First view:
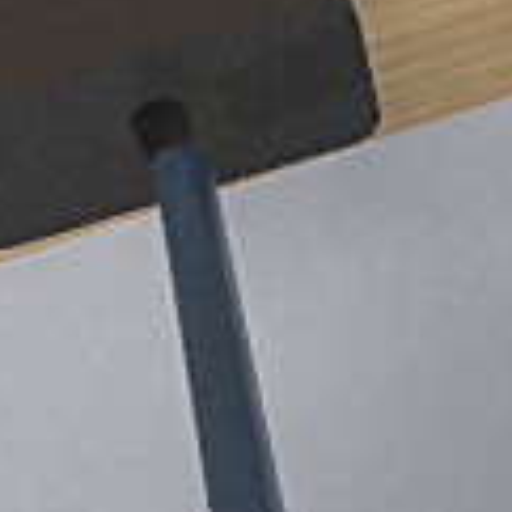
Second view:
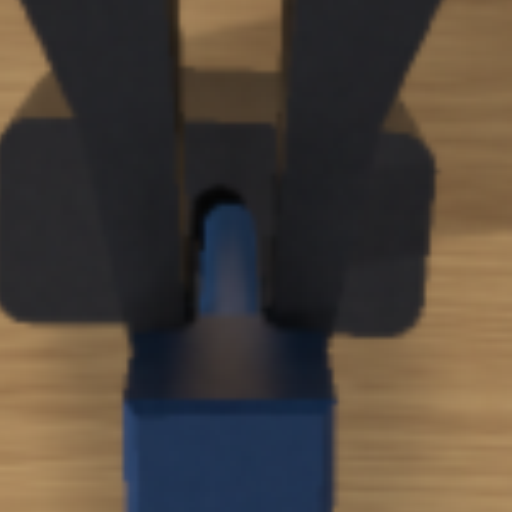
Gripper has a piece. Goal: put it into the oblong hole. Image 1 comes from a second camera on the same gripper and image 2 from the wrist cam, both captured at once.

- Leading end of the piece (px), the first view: [185, 176]
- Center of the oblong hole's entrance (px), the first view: [165, 134]
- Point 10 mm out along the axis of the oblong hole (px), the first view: [178, 207]
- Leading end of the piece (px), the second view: [229, 249]
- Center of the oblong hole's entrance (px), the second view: [218, 234]
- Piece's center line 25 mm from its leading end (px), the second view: [229, 301]
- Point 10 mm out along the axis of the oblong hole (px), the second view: [218, 252]
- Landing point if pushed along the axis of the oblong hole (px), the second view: [229, 239]
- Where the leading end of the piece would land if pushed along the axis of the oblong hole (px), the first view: [177, 133]

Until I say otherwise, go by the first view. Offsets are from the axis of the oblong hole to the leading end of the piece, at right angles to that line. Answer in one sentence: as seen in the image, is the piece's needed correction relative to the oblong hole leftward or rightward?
Its needed correction is leftward.

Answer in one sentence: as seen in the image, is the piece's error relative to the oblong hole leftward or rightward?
Its error is rightward.

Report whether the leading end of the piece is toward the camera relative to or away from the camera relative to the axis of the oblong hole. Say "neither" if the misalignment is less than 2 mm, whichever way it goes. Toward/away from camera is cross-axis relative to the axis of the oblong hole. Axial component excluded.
neither

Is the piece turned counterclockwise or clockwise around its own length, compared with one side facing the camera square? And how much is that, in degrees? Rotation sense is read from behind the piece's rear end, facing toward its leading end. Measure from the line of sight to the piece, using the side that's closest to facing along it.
10° counterclockwise

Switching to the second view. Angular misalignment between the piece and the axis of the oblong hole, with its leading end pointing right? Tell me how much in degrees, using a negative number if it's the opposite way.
0

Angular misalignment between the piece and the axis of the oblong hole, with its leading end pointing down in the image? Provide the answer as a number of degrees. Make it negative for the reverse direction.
0
